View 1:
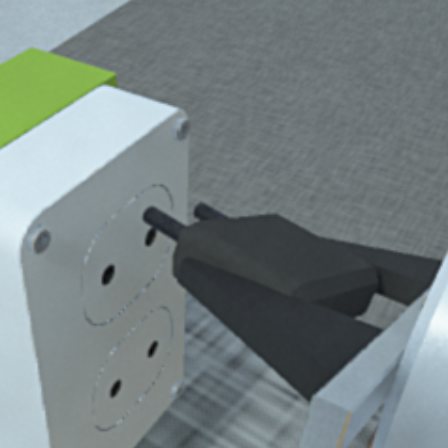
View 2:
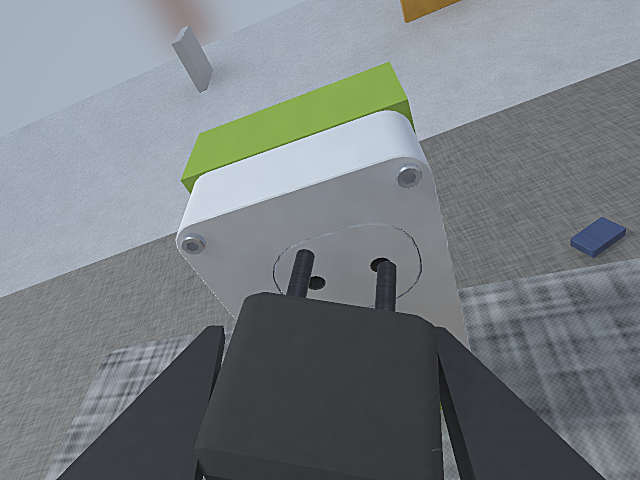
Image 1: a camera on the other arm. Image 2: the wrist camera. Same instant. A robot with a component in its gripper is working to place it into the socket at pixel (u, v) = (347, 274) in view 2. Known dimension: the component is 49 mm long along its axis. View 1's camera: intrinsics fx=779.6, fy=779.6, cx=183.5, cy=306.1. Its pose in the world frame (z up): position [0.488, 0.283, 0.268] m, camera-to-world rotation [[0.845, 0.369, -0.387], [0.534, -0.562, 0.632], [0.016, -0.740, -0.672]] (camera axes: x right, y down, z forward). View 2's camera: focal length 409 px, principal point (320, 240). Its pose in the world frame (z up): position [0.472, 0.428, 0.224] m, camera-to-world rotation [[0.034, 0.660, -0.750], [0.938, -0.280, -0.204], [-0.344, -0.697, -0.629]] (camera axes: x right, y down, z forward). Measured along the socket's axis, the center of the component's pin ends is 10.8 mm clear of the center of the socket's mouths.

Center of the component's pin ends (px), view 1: (173, 211)
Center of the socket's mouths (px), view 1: (130, 255)
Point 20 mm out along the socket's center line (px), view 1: (196, 282)
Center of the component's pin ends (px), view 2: (346, 259)
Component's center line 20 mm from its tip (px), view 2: (335, 335)
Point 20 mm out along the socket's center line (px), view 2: (354, 334)
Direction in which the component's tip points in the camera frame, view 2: [0.15, -0.71, 0.69]
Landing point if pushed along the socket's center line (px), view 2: (342, 230)
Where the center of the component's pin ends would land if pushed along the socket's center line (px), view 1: (137, 197)

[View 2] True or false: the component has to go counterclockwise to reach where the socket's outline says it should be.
True.

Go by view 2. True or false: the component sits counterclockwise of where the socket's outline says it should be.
False.

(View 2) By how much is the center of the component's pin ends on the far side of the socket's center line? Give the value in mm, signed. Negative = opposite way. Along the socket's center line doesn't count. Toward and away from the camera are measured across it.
-16.2

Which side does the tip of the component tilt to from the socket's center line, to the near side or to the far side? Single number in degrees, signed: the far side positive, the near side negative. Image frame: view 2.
-3

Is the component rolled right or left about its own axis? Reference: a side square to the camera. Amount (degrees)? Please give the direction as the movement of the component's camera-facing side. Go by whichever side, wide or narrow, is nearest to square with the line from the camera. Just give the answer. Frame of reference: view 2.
0°

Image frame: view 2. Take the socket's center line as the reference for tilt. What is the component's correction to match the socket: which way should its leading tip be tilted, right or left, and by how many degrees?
Left, 11 degrees

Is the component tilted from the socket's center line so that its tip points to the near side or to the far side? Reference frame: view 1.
Far side

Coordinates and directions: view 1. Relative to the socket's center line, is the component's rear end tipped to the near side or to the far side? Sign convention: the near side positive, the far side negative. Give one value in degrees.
+8
